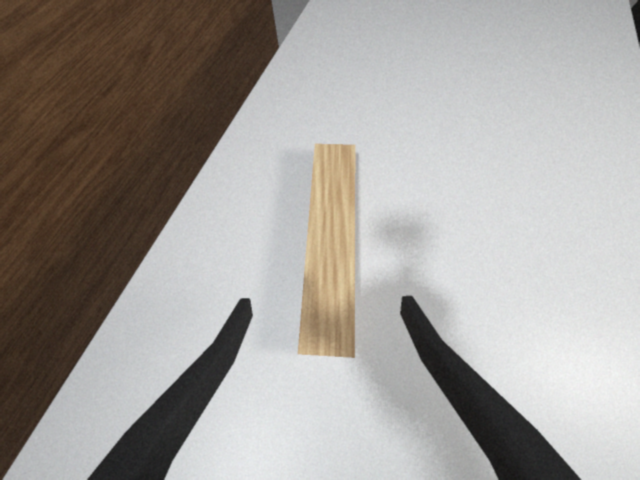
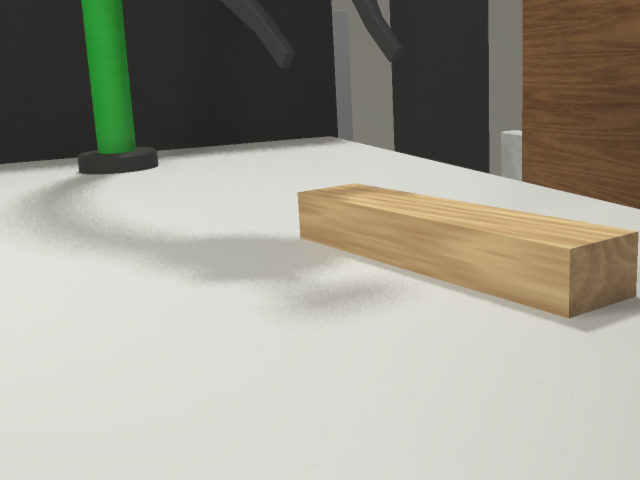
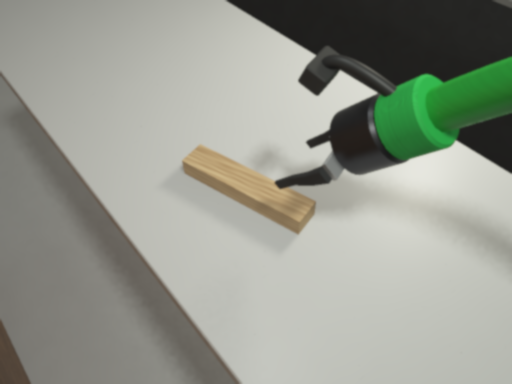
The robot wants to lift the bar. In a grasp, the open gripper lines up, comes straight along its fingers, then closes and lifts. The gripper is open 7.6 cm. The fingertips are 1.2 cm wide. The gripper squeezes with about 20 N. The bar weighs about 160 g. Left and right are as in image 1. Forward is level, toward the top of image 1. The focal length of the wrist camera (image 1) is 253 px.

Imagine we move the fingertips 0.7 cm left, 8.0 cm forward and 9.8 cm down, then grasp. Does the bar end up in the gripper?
Yes
